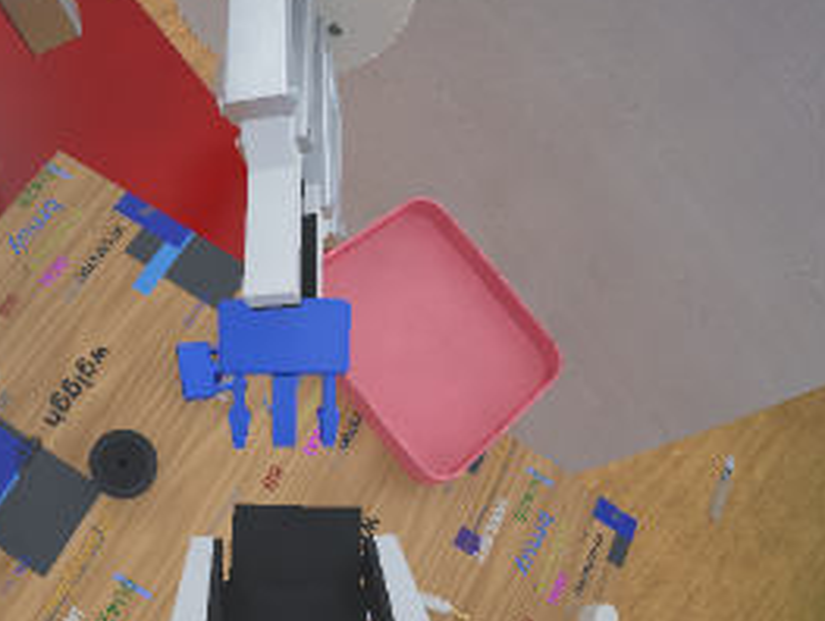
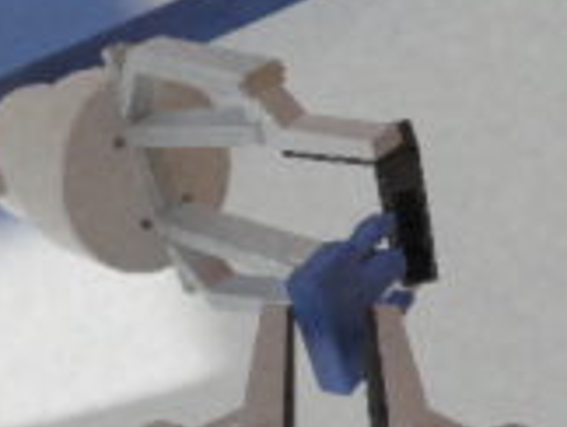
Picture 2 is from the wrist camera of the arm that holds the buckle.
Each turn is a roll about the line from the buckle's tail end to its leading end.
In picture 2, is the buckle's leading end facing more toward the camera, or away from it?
away
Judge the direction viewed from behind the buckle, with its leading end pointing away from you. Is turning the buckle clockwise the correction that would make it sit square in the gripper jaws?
yes
